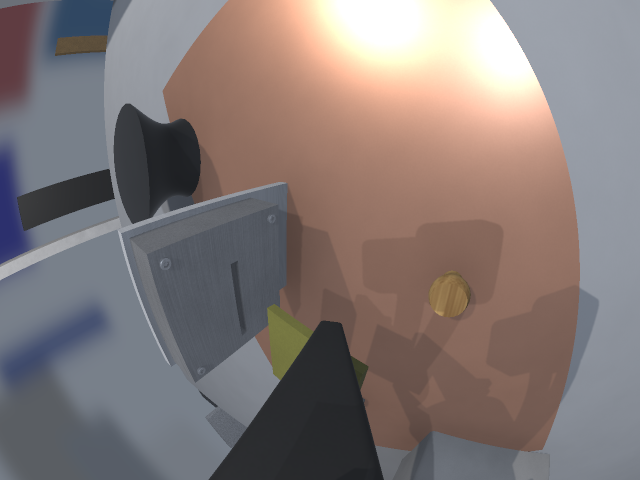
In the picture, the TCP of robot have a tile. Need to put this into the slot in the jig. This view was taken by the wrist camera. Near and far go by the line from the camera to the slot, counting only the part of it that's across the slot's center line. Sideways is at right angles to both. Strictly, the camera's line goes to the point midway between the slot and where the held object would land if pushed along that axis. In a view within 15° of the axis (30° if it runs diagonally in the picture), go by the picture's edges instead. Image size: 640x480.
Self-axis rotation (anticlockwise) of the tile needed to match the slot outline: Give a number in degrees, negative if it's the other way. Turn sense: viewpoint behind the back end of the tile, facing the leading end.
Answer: 0
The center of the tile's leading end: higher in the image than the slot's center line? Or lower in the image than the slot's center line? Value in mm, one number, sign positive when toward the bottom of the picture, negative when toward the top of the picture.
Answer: 8.2
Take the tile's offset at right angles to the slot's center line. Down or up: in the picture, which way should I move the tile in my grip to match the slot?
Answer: up
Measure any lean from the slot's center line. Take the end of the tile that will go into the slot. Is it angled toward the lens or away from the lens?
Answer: Away from the lens
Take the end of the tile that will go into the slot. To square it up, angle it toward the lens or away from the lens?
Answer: Toward the lens
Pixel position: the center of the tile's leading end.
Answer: (273,343)
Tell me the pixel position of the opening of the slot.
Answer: (239,301)
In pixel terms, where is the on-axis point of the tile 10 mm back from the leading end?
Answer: (289,357)
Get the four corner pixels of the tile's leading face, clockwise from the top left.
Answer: (266,307), (274,303), (278,369), (272,373)
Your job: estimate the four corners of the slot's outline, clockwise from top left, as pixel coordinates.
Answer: (230,264), (238,260), (247,331), (242,335)
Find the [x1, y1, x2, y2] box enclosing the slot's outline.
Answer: [230, 260, 247, 335]
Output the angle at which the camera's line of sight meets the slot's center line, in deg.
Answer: 52 degrees
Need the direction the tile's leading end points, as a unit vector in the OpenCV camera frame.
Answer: [-0.76, -0.32, 0.57]
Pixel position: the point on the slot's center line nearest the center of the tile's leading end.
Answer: (281,326)
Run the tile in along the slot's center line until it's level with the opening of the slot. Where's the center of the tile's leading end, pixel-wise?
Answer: (232,317)
